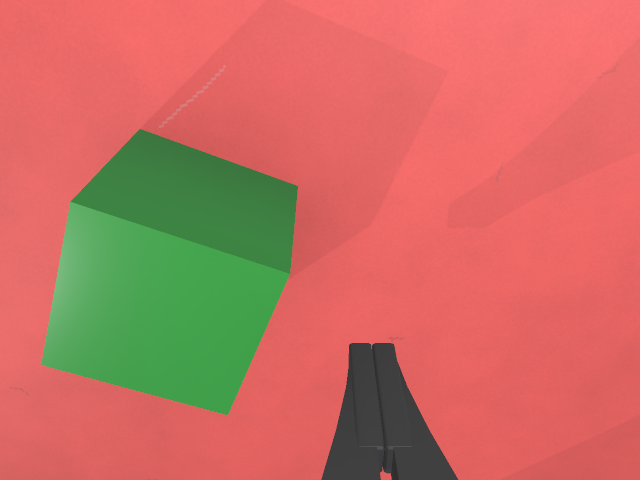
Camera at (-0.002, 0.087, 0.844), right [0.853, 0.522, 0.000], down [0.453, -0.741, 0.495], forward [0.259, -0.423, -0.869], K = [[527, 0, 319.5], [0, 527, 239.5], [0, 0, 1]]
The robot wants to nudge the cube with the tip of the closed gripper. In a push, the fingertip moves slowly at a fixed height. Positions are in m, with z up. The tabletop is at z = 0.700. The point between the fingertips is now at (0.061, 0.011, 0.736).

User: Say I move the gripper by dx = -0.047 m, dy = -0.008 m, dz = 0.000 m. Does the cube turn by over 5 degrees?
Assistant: No.

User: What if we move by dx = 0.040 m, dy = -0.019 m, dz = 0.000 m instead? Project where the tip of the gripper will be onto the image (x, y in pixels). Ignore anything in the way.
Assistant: (445, 446)

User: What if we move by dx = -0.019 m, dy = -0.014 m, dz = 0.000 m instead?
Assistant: (284, 360)
